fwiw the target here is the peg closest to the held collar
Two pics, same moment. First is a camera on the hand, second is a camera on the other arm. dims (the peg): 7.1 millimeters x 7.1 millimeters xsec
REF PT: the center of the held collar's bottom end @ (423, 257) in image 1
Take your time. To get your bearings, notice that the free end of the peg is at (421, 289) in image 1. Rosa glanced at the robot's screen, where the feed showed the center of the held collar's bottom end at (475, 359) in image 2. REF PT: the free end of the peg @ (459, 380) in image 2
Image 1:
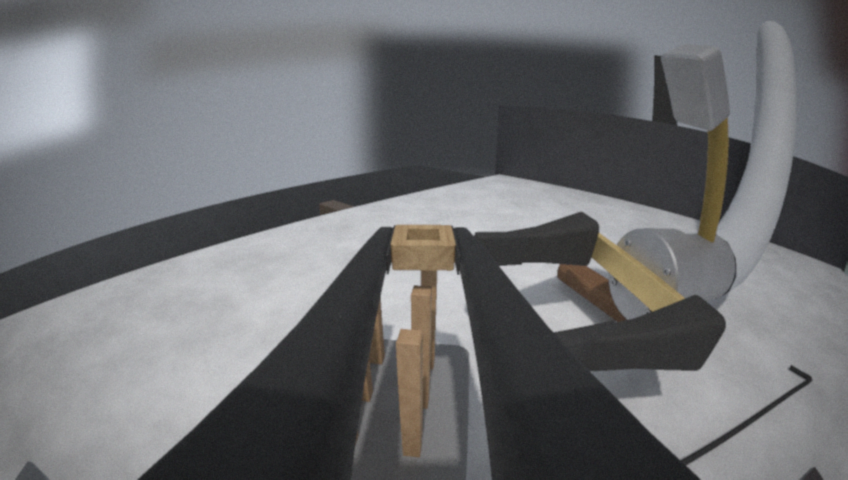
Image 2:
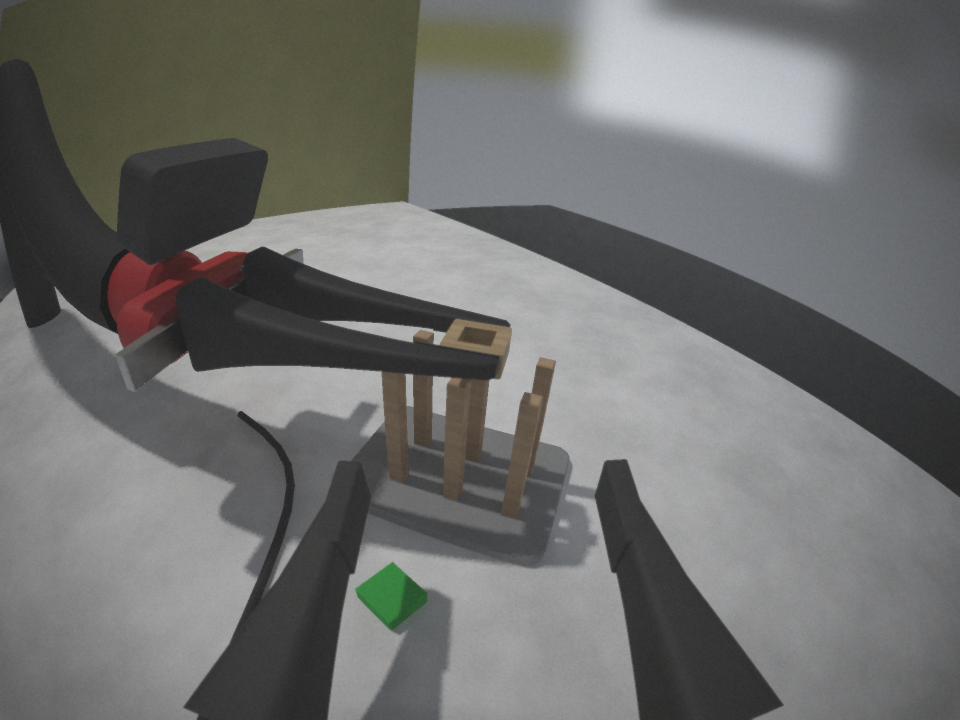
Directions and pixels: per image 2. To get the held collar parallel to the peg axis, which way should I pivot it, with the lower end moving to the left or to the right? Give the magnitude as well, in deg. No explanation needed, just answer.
0°
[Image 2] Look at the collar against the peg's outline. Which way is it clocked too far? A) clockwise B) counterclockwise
B
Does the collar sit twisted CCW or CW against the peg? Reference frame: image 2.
It sits twisted 7° CCW.
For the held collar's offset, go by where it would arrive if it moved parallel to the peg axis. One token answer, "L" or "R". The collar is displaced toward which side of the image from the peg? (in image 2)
R
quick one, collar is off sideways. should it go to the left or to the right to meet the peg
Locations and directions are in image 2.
to the left
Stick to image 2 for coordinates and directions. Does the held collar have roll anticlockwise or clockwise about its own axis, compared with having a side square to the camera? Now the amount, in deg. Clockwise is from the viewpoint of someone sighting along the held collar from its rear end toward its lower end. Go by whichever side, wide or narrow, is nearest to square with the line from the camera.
clockwise, 10°
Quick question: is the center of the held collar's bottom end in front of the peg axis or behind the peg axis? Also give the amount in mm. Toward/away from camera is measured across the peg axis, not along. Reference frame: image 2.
in front, 1.5 mm
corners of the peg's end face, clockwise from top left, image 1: (414, 285), (430, 286), (429, 294), (412, 293)
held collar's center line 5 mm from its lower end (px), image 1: (423, 245)
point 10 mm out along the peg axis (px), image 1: (421, 265)
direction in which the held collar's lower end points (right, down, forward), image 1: [-0.01, 0.93, 0.37]
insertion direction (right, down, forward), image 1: [-0.01, 0.93, 0.37]
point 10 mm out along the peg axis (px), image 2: (460, 357)
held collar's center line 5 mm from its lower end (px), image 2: (476, 347)
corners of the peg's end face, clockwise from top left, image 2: (454, 374), (469, 378), (464, 386), (448, 382)
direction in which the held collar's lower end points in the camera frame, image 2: [-0.08, 0.86, 0.51]
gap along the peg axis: 10.4 mm
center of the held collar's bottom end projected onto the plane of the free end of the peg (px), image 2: (473, 383)
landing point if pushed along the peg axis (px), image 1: (422, 282)
